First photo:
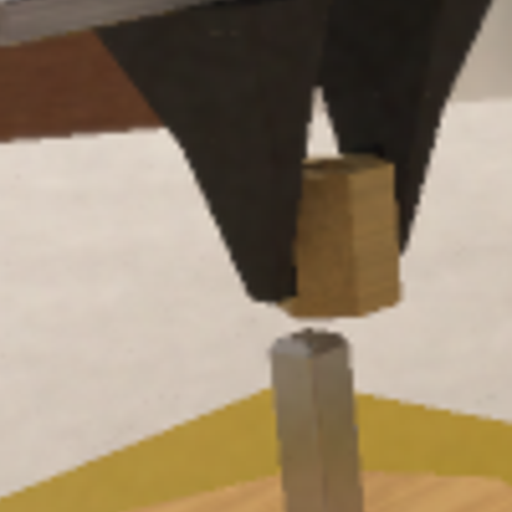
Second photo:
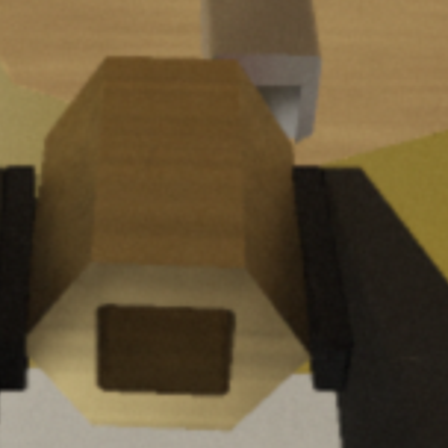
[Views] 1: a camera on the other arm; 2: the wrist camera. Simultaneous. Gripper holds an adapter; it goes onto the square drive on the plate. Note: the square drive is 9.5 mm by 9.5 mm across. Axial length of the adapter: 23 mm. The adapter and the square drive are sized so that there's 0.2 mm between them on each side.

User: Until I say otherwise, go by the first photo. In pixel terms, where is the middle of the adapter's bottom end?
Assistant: (337, 304)
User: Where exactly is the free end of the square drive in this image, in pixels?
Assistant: (308, 335)
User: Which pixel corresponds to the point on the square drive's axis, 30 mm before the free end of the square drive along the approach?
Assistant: (290, 148)
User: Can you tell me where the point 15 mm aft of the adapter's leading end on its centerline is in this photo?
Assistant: (330, 213)
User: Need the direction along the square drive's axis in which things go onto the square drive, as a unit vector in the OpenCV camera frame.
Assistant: [0.10, 0.98, 0.19]
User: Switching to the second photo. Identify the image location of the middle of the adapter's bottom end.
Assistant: (168, 138)
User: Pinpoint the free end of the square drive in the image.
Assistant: (264, 111)
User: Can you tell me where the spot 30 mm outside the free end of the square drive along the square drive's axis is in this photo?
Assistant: (293, 397)
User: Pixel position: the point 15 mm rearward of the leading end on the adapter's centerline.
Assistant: (165, 270)
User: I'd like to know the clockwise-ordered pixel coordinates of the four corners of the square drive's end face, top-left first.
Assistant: (221, 75), (314, 77), (305, 145), (216, 143)
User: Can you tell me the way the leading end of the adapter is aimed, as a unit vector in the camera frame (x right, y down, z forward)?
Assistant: [0.05, -0.62, 0.78]
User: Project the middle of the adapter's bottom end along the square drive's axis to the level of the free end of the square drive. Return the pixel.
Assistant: (168, 116)
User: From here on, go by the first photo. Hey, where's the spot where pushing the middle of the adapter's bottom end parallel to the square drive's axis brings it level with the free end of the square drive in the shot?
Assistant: (338, 321)
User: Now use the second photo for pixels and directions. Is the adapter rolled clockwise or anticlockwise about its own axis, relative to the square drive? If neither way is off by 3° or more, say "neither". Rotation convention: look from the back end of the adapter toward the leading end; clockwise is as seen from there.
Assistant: neither
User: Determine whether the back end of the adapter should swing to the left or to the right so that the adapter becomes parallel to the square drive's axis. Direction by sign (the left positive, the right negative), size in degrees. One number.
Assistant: -2
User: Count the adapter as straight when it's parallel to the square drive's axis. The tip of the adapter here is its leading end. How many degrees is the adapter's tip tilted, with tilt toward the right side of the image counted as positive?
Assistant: 2°
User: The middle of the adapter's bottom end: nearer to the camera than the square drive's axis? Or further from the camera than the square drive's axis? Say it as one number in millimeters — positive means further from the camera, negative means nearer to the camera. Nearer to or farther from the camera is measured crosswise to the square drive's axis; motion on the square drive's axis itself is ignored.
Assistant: 0
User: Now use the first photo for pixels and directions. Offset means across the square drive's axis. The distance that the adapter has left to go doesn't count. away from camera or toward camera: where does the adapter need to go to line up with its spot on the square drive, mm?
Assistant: toward camera, 7 mm
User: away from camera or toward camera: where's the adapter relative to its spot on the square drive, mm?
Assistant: away from camera, 7 mm
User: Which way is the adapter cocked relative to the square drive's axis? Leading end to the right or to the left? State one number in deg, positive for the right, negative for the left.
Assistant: -1
